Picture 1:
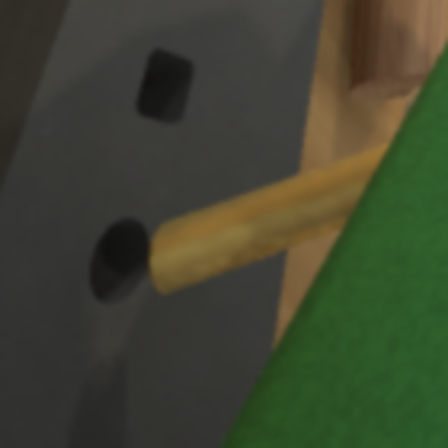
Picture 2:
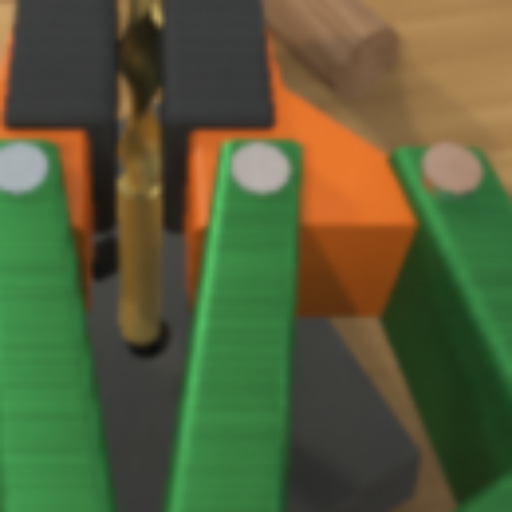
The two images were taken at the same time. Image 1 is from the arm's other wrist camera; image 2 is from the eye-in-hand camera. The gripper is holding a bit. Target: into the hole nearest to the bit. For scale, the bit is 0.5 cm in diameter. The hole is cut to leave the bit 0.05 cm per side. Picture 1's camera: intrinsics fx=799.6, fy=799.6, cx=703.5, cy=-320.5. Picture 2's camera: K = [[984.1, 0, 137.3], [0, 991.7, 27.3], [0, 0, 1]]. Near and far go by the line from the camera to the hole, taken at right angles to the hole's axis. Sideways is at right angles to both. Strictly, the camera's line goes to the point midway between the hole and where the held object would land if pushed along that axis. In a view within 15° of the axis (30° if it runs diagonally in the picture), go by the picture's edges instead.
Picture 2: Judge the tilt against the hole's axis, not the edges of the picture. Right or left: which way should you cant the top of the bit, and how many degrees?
Left, 11.5 degrees
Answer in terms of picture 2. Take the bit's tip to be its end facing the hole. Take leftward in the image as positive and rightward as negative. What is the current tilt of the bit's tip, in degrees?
11.5°
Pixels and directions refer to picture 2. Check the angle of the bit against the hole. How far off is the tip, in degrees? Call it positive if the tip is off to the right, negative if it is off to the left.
-11.5°
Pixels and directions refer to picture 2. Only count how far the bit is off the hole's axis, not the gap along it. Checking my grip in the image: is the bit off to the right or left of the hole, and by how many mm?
Left, 0.7 mm
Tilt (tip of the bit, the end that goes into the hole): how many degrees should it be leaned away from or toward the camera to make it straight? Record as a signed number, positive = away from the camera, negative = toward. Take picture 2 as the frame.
11.6°
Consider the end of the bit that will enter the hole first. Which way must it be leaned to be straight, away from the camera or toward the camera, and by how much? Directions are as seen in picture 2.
Away from the camera, 11.6°
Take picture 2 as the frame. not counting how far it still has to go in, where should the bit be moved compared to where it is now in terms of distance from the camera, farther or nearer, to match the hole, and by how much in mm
farther, 1.1 mm
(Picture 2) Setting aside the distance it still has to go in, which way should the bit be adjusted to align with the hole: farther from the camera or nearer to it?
Farther
